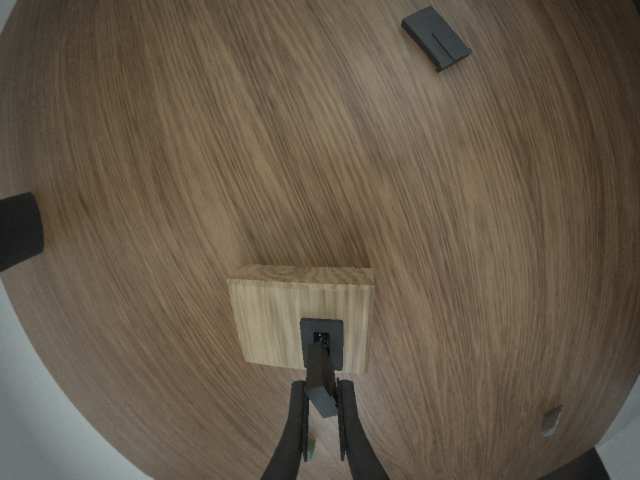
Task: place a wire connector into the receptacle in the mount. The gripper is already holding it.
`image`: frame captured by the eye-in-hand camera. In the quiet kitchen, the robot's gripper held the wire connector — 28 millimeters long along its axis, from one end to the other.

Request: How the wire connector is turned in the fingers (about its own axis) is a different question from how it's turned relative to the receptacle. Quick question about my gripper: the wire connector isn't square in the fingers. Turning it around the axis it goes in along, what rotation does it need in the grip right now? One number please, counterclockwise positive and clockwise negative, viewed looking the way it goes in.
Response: -20°

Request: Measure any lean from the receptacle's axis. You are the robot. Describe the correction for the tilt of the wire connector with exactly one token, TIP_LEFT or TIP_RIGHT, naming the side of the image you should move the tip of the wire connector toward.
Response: TIP_RIGHT

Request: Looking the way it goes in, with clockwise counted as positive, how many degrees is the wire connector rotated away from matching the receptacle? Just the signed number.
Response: -19

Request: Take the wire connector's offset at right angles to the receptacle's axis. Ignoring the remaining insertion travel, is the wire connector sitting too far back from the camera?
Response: Yes.

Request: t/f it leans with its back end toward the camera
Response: true

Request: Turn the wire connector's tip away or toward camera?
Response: toward
